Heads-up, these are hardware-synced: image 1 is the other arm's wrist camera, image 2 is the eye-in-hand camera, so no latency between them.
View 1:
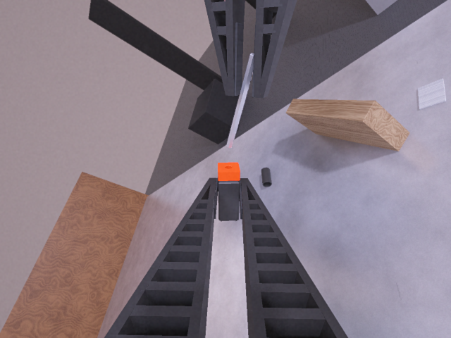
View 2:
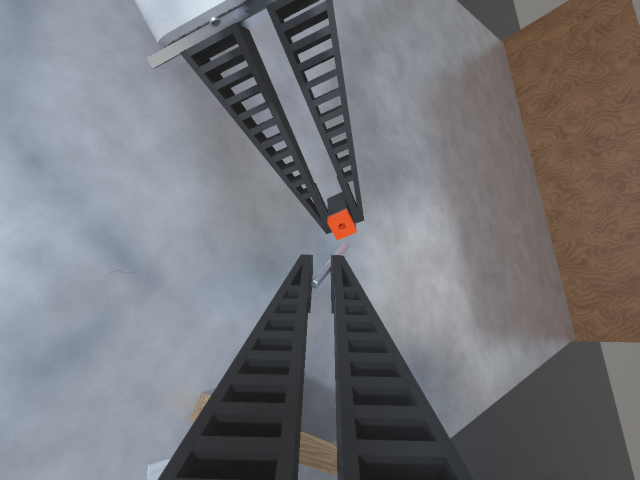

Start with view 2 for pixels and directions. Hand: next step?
Tilt the held piece's rear end 16° right and 14° away from the camera, pivoting on its tip. Twist it 17° counterclockwise, as seen from its rear end. Shift the held piece 1.5 mm left and 6.0 mm towards the camera. Then guide it straight in.

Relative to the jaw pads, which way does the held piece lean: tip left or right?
right
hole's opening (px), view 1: (228, 167)
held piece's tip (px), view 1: (229, 146)
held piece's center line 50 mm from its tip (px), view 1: (251, 63)
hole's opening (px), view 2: (342, 227)
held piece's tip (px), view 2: (346, 245)
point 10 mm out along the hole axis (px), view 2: (342, 235)
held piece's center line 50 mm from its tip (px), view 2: (317, 280)
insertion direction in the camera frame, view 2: [0.02, -0.49, 0.87]
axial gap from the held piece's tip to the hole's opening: 11.0 mm
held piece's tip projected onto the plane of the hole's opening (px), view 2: (345, 235)
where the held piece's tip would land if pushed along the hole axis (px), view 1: (229, 162)

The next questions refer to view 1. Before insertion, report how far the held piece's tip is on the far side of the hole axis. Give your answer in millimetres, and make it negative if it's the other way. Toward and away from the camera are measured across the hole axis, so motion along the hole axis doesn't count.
+6.2

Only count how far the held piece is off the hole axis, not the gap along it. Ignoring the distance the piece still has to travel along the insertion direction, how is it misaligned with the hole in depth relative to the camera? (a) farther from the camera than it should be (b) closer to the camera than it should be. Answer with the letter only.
a
